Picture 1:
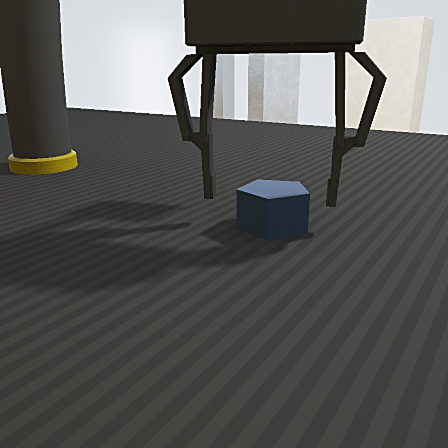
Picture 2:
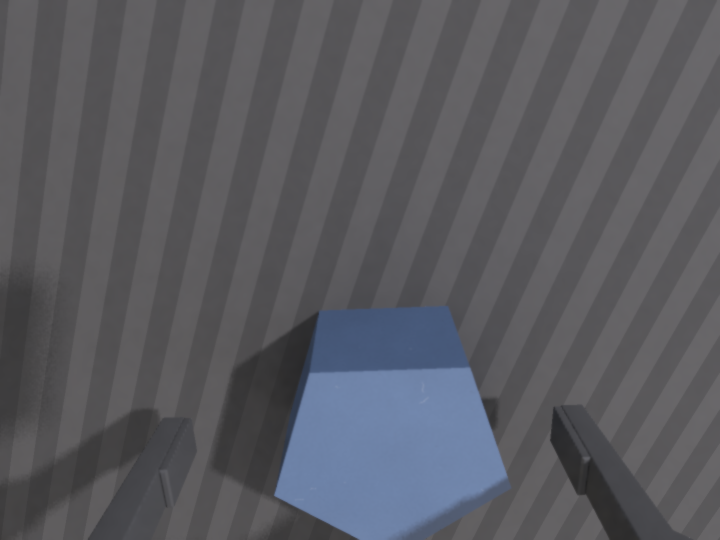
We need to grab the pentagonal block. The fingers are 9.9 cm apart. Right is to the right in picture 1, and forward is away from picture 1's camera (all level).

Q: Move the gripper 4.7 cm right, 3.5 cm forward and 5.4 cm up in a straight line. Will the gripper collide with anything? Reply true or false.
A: false
